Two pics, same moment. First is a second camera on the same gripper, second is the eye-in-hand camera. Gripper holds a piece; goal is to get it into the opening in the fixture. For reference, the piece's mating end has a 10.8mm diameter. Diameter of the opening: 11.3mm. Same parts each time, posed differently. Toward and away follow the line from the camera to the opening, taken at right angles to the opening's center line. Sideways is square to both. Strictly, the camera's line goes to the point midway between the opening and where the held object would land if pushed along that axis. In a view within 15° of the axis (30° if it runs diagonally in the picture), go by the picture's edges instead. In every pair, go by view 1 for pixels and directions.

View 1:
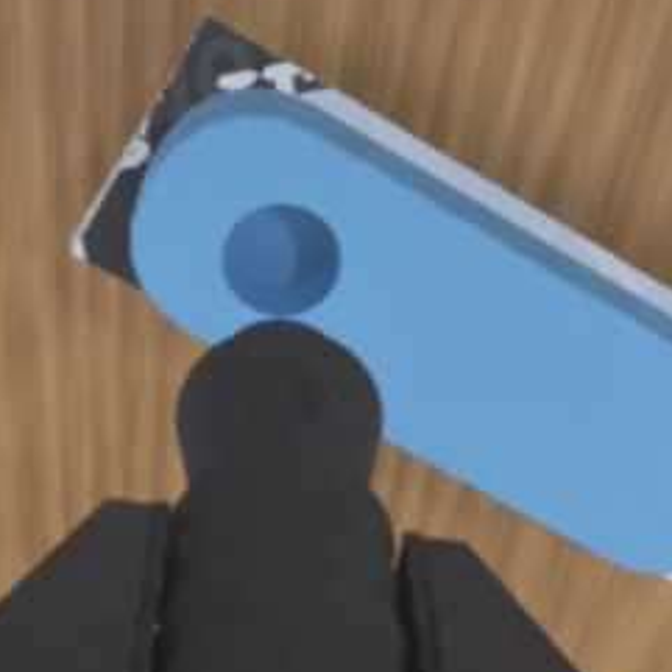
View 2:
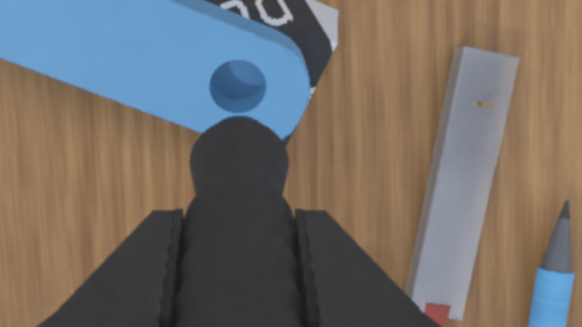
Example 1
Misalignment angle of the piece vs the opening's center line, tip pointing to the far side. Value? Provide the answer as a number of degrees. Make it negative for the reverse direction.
0
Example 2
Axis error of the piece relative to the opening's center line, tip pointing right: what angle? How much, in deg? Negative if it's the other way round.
-1
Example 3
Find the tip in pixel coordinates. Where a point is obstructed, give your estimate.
(279, 378)
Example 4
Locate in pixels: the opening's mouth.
(281, 261)
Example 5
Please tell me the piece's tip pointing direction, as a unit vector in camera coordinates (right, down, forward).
[0.00, -0.46, 0.89]

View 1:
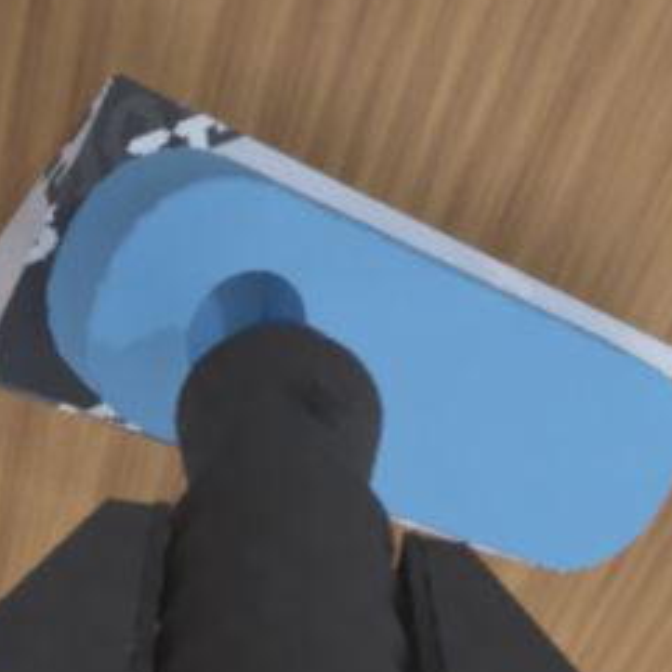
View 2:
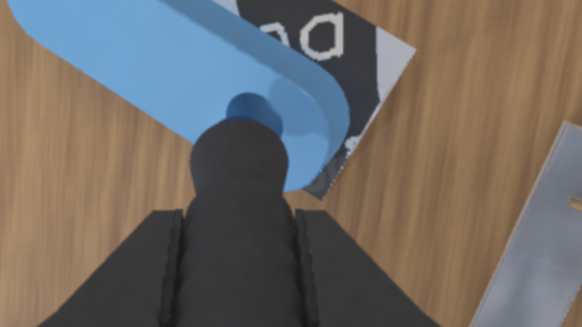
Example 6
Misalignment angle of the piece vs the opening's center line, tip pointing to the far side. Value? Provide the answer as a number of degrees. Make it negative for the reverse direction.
+20
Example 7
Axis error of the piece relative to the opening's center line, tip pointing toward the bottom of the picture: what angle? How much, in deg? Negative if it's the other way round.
-19
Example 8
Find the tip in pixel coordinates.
(279, 378)
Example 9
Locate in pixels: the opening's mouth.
(247, 334)
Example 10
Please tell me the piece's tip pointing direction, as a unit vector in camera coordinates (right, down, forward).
[0.00, -0.46, 0.89]

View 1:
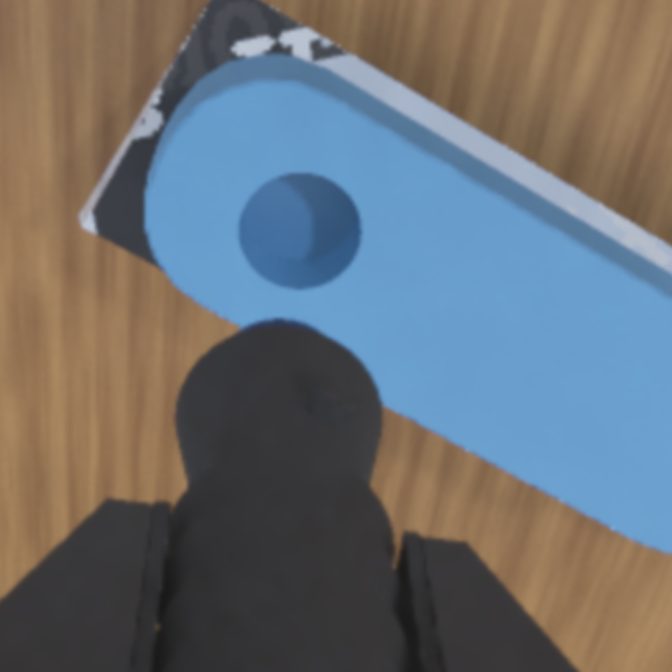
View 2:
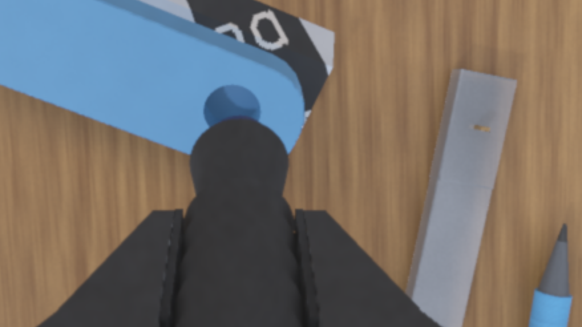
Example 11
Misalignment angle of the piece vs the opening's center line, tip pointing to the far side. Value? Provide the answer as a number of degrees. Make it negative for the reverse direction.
0
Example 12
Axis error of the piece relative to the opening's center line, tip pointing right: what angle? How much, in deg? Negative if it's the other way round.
0
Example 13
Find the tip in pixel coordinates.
(279, 378)
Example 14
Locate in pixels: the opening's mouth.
(300, 232)
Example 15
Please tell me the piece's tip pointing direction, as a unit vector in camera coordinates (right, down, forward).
[0.00, -0.46, 0.89]

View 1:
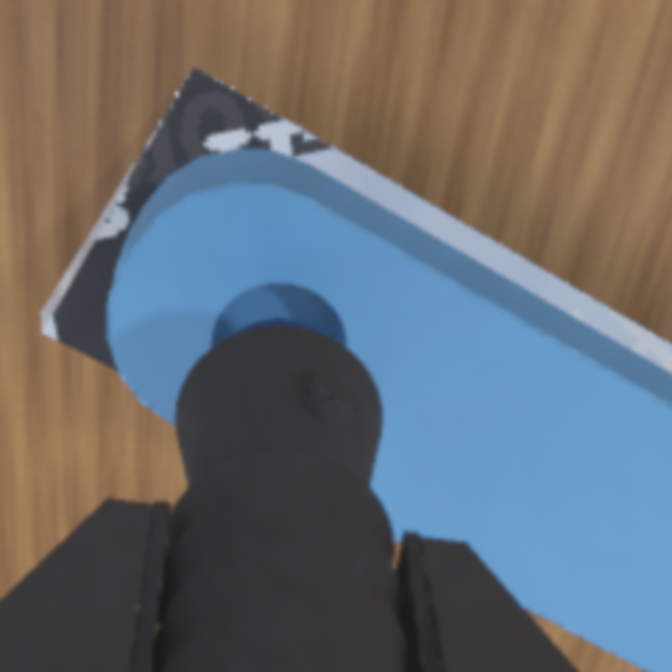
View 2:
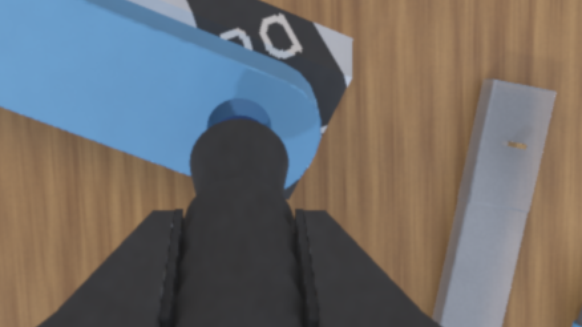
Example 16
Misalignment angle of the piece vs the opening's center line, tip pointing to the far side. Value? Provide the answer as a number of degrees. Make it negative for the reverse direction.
0
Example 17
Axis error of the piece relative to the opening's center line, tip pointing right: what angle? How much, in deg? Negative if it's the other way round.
0
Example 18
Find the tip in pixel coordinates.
(279, 378)
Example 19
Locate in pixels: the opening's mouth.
(279, 346)
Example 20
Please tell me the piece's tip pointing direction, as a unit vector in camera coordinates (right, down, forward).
[0.00, -0.46, 0.89]
